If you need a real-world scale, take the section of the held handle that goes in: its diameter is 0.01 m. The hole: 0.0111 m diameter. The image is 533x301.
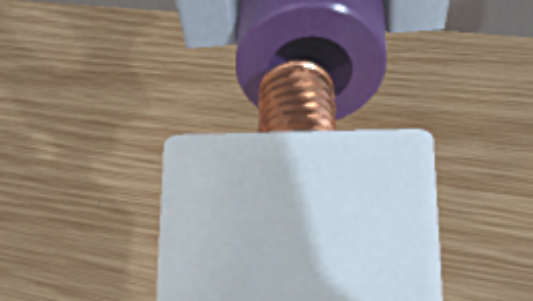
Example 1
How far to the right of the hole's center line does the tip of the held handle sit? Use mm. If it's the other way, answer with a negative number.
-2
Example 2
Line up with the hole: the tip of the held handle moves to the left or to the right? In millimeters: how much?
2 mm right
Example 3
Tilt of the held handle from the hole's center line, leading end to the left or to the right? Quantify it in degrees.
1° left
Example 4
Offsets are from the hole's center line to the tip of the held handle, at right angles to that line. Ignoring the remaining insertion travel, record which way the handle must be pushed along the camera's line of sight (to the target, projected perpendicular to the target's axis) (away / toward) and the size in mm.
Toward, 1 mm
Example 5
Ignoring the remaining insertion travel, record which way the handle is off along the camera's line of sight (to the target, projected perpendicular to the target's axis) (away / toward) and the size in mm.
Away, 1 mm
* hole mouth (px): (310, 72)
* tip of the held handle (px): (296, 89)
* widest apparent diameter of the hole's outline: 85 px
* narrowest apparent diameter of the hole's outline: 68 px
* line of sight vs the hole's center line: 42°
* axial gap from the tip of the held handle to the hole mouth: 2 mm
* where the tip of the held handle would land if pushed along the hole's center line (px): (296, 77)
